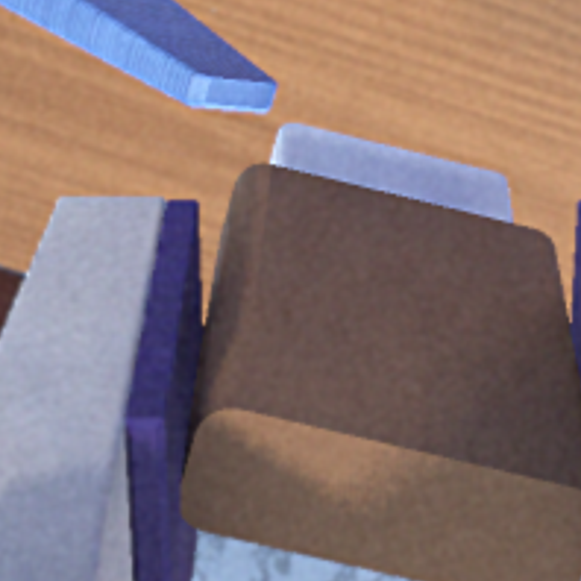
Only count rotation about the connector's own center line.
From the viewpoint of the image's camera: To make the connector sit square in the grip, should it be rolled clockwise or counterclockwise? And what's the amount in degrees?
15° counterclockwise
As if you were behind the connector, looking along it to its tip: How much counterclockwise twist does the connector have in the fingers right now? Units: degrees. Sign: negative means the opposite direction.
-15
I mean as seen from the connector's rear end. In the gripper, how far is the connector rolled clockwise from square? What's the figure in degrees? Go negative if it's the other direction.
+15
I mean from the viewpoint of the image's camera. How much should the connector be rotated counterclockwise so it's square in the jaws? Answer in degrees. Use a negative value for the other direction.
+15
